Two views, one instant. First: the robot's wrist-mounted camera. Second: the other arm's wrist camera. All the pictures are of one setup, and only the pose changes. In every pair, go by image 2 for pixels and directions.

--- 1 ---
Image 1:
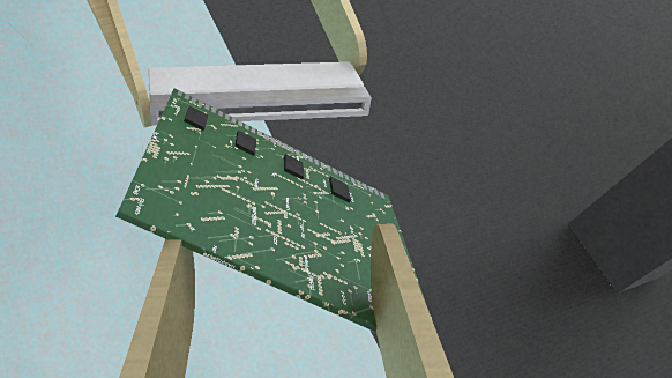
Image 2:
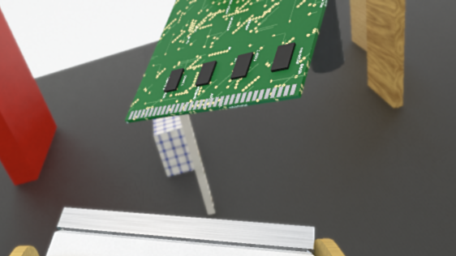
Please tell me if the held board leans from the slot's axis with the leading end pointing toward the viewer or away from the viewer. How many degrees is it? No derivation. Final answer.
away, 13°
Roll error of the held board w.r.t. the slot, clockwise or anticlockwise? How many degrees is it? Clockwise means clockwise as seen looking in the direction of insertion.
clockwise, 27°
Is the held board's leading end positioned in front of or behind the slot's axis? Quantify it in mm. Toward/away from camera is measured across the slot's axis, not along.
in front, 9.7 mm
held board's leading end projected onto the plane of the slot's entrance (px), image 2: (180, 204)
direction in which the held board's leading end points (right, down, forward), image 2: [-0.31, 0.90, -0.32]

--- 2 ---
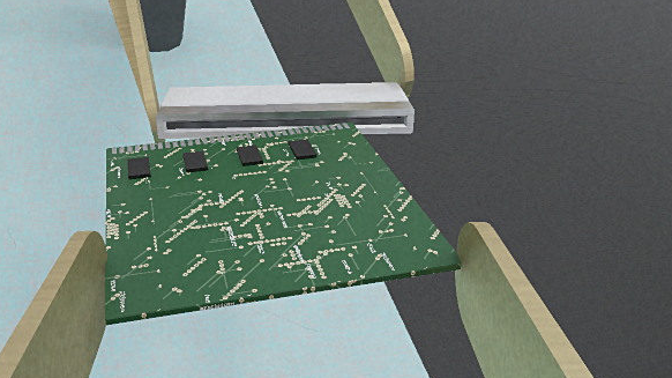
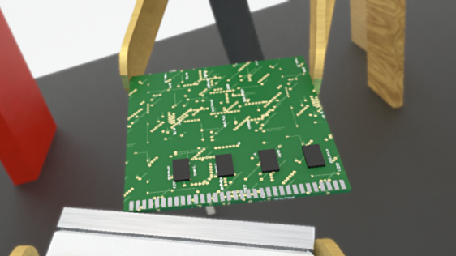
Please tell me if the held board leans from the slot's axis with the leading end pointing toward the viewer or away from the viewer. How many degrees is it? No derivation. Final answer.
toward, 6°
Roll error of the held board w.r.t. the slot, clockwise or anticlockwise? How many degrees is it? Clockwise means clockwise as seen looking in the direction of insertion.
0°
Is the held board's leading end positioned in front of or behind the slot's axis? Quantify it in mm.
in front, 1.9 mm
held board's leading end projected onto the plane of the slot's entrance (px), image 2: (232, 227)
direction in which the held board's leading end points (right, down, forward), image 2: [0.04, 0.79, -0.61]
